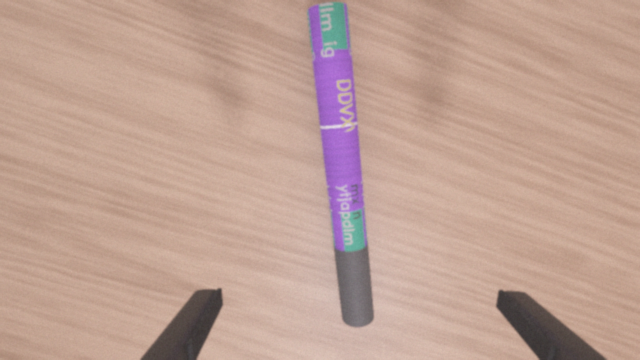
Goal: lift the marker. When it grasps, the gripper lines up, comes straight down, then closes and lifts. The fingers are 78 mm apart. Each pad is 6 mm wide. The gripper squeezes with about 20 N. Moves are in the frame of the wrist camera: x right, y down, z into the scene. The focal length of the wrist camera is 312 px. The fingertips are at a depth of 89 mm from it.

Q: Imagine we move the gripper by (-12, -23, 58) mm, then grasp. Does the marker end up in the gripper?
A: Yes

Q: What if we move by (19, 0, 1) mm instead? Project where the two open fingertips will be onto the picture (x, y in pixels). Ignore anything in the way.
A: (289, 296) and (560, 297)

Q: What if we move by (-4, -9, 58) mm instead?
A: (252, 230) and (417, 231)

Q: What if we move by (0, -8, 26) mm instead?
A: (244, 248) and (456, 249)

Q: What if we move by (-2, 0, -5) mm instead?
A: (211, 302) and (499, 304)
